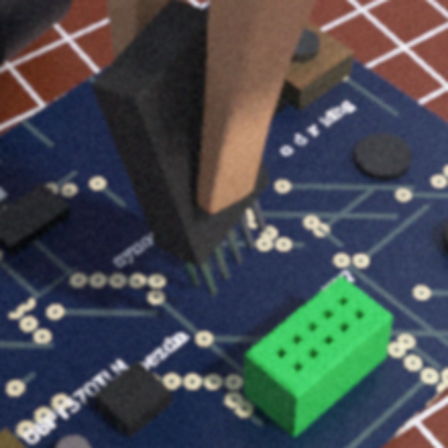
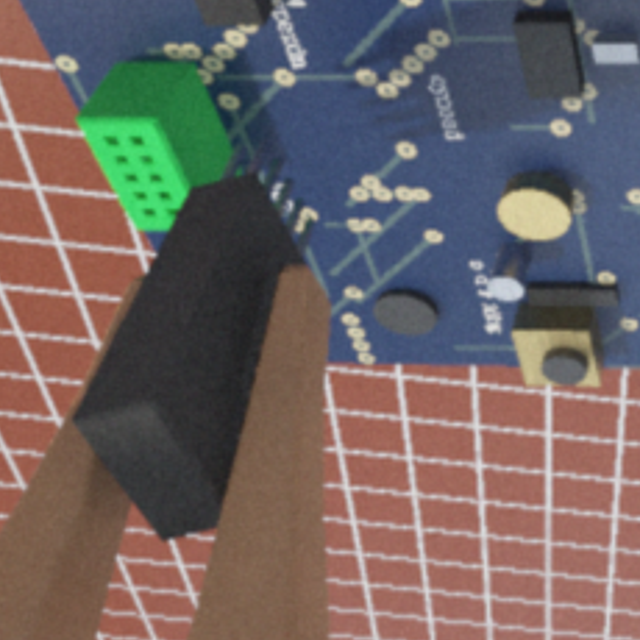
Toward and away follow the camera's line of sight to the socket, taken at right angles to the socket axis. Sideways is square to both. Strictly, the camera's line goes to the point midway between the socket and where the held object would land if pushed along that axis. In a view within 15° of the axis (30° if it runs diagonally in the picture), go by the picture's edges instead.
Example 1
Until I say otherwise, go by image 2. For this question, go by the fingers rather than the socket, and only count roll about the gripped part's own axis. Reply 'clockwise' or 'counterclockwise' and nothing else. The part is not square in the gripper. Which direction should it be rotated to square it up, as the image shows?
clockwise

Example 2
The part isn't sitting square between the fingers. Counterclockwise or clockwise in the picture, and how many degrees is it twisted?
Counterclockwise, 10°

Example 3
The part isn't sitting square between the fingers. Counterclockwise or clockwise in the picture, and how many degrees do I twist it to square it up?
Clockwise, 10°

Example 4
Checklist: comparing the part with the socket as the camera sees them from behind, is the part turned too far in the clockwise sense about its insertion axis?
No

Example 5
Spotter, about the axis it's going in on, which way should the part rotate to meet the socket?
Clockwise

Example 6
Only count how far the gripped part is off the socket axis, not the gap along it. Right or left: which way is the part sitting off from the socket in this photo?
right

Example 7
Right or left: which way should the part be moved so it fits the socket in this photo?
left

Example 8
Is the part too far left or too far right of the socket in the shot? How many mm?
Right, 11.1 mm

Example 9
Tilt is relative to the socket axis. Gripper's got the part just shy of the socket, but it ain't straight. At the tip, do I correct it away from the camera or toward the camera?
Toward

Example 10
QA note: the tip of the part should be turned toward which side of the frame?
Right

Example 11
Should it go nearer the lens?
No

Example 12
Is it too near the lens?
Yes
